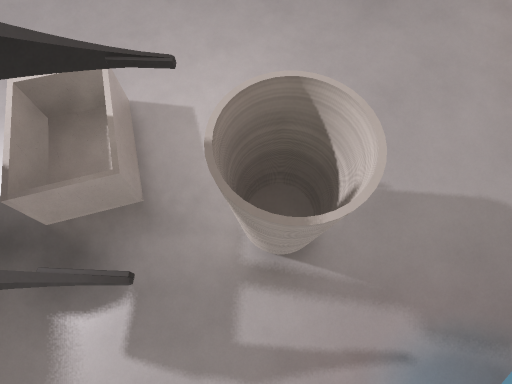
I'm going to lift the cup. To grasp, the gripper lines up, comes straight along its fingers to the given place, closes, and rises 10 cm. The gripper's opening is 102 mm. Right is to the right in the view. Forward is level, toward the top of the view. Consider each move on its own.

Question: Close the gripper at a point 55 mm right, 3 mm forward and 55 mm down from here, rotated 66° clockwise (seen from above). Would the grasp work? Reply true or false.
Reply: true

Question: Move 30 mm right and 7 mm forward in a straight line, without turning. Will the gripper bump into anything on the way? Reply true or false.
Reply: false

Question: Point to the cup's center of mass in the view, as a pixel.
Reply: [285, 189]

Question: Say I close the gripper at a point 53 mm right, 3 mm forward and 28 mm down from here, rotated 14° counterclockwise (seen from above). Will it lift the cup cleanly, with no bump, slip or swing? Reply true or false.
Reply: true

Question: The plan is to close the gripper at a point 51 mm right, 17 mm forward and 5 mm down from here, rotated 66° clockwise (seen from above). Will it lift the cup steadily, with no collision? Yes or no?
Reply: Yes

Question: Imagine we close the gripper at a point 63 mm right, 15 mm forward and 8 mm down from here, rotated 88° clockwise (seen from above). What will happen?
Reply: It's held firmly, and lifts cleanly.

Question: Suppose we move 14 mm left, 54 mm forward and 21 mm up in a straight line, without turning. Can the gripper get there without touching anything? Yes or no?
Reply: Yes
